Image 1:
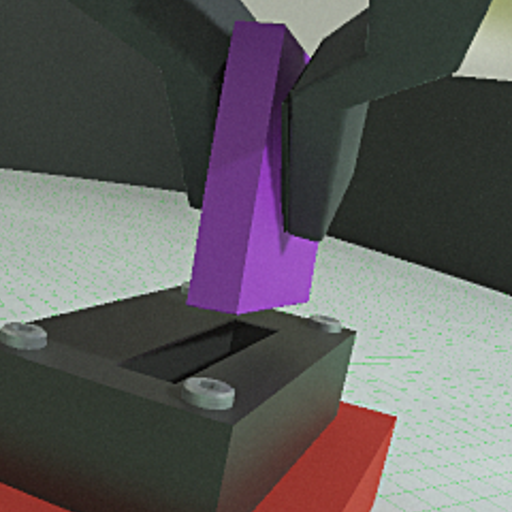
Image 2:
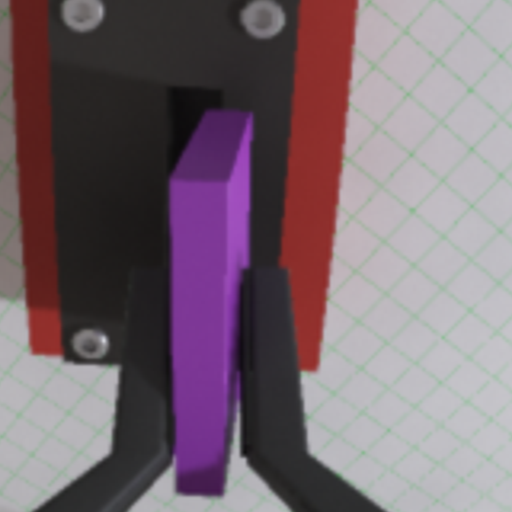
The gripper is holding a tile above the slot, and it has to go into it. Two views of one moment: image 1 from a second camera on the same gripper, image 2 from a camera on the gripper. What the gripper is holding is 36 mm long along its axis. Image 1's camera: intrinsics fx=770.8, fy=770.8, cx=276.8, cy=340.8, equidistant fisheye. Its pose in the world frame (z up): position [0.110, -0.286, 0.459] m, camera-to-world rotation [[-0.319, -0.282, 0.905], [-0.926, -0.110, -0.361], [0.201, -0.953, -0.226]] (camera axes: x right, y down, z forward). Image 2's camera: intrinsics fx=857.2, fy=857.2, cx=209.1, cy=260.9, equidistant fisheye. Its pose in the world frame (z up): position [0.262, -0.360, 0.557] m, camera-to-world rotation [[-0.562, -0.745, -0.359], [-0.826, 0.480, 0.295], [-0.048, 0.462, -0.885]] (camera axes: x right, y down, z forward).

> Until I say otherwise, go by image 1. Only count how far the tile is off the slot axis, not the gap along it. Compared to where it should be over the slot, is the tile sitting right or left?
right

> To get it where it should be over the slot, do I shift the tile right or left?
left

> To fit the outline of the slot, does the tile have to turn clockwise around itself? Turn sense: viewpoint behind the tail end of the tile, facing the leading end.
Yes

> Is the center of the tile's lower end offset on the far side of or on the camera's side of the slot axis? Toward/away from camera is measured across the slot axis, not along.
Camera's side

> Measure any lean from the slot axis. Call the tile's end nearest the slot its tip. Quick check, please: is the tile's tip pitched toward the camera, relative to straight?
Yes
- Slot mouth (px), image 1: (210, 344)
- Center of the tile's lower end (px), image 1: (257, 303)
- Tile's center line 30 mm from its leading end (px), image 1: (291, 102)
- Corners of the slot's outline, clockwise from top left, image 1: (116, 365), (235, 318), (278, 330), (174, 383)
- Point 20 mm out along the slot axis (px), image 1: (235, 214)
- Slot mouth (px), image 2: (191, 219)
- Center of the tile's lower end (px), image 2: (227, 244)
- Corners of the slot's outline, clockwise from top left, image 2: (168, 87), (222, 90), (211, 335), (164, 332)
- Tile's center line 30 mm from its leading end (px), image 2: (204, 332)
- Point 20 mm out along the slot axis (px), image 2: (181, 278)
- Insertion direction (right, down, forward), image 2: [0.05, -0.46, 0.89]
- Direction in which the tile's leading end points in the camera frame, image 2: [0.11, -0.38, 0.92]
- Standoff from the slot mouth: 8.0 mm
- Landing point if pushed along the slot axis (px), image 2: (228, 223)
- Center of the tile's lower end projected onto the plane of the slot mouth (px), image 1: (247, 355)

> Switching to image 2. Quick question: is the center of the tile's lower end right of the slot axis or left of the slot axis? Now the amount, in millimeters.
Right, 6.1 mm

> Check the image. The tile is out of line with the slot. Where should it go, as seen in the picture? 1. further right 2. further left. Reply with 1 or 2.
2
